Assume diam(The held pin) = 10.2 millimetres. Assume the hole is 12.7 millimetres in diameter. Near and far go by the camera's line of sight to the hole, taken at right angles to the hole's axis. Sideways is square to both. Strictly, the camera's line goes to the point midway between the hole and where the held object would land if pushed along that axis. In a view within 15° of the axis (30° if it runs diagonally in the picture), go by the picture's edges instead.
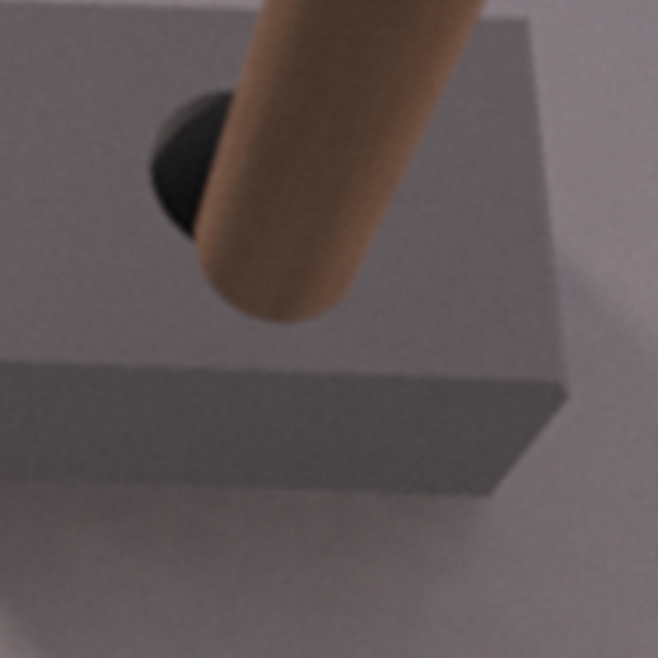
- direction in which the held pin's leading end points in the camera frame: [0.00, 0.49, 0.87]
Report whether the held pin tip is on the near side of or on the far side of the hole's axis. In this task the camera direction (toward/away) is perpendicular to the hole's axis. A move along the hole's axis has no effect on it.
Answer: near side
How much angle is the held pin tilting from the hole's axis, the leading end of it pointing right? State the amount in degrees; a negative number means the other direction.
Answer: 0
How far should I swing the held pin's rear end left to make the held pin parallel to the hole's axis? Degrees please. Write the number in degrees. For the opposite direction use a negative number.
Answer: 0
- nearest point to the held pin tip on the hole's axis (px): [268, 84]
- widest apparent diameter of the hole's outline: 183 px
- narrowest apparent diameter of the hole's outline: 163 px
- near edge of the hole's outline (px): [210, 249]
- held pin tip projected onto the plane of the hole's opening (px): [244, 329]
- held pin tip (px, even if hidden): [275, 252]
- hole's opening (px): [239, 171]
